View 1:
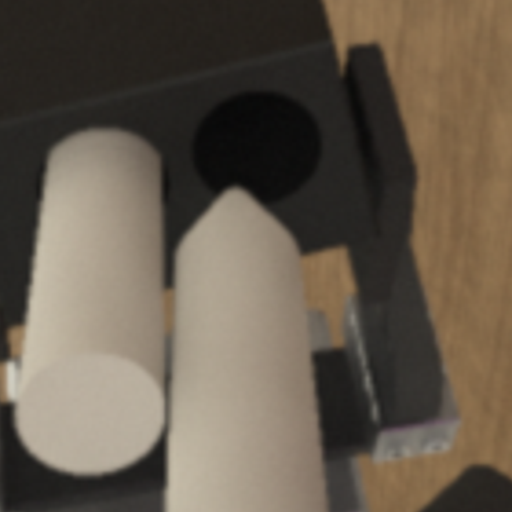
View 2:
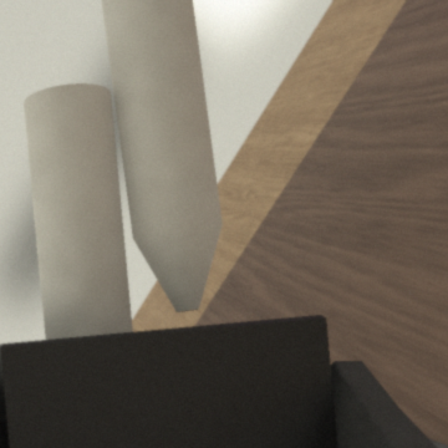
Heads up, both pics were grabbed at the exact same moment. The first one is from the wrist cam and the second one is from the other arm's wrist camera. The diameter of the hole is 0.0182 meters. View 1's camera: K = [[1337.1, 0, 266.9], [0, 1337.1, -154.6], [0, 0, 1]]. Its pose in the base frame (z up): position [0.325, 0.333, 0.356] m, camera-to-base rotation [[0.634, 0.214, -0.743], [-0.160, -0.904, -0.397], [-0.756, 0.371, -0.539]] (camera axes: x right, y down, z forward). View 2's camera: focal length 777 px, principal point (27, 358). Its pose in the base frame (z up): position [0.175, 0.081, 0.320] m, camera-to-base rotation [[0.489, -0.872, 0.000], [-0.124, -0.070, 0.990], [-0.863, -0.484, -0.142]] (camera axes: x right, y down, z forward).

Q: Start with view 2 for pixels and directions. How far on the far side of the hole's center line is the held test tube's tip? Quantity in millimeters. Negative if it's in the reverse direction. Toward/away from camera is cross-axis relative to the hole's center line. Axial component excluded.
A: -7

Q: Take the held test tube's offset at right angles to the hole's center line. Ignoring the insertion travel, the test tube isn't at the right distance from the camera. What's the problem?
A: It's too close to the camera.

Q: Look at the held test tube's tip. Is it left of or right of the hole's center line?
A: left

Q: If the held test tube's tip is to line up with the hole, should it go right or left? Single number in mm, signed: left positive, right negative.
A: -2

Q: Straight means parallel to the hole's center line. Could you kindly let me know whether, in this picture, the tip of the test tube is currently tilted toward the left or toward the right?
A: The tip is tilted toward the right.

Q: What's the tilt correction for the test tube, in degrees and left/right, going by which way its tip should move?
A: 2° left
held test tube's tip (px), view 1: (235, 201)
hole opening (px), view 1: (257, 148)
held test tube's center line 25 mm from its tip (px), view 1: (239, 320)
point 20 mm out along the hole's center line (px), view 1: (269, 234)
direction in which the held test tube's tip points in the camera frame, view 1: [-0.04, -0.32, 0.95]
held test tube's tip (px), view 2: (187, 310)
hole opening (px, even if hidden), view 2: (201, 326)
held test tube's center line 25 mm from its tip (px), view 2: (169, 173)
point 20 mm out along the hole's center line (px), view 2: (191, 220)
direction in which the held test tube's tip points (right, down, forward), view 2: [0.13, 0.99, 0.00]
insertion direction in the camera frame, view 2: [0.09, 1.00, 0.01]
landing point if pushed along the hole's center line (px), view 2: (189, 327)
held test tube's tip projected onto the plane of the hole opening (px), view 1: (233, 189)
